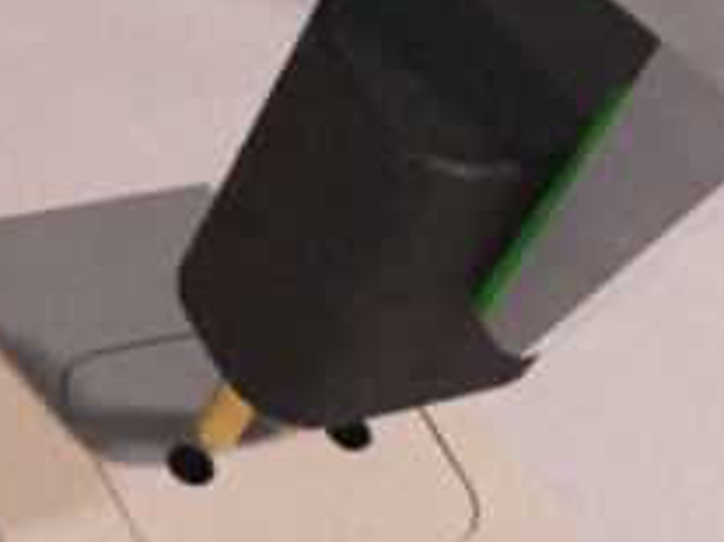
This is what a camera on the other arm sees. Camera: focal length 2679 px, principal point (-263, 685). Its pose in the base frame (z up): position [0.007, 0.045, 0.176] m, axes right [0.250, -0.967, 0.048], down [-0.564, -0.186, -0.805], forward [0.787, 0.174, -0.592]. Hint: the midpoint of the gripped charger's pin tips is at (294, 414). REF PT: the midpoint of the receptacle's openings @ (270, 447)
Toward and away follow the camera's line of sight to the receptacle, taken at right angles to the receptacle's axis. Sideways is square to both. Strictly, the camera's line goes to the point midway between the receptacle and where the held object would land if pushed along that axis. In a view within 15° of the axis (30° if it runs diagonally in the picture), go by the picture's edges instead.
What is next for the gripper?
It's lined up and straight, so push it straight in.
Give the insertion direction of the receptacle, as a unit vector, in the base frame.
[0.30, 0.25, -0.92]
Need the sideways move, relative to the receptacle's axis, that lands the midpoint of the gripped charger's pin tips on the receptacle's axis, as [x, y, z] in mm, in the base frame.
[0.3, 0.2, 0.1]
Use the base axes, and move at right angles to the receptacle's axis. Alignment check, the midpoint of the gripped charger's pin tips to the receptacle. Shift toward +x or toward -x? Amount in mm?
0 mm
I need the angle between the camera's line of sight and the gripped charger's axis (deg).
44°
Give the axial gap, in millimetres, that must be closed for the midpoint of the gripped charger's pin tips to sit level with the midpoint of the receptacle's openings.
6 mm
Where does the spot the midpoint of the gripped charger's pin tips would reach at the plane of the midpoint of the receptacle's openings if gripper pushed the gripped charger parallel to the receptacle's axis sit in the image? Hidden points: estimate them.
(271, 450)
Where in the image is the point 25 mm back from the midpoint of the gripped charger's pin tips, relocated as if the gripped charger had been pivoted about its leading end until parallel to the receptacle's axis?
(398, 247)
